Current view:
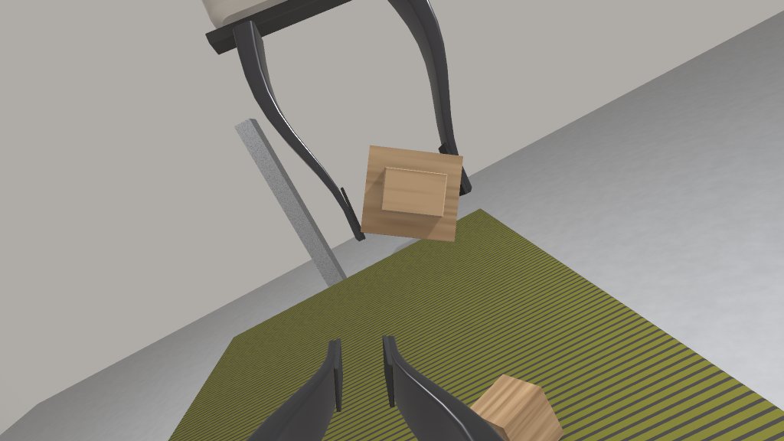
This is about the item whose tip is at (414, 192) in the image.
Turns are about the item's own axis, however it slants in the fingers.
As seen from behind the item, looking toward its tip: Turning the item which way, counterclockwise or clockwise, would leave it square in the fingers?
clockwise
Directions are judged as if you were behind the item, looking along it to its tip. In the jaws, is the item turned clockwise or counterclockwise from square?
counterclockwise
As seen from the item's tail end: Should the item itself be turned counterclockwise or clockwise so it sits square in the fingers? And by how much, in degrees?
clockwise, 30 degrees
